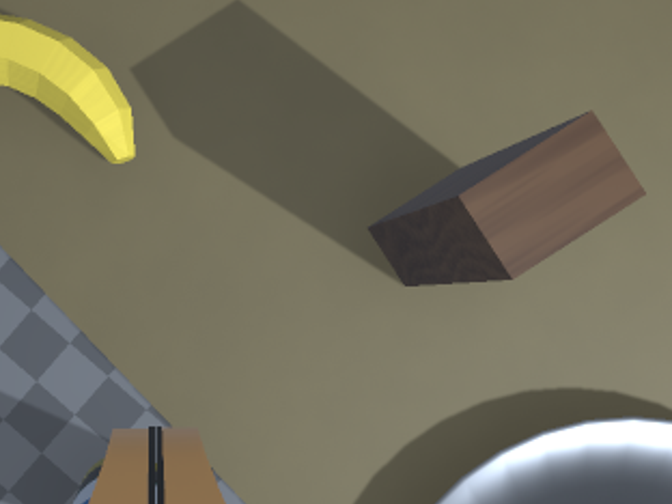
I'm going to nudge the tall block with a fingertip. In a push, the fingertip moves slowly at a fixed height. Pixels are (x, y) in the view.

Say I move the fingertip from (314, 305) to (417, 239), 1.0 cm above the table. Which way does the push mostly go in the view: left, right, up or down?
right

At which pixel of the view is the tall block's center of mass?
(482, 213)

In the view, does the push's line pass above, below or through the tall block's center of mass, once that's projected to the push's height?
Through it

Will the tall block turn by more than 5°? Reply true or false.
false
